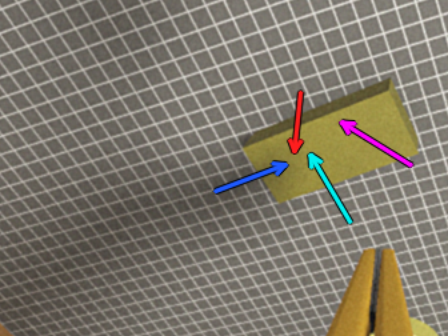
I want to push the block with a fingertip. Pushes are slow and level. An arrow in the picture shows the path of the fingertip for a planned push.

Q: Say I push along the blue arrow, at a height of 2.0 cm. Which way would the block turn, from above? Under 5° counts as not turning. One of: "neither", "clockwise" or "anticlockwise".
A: neither
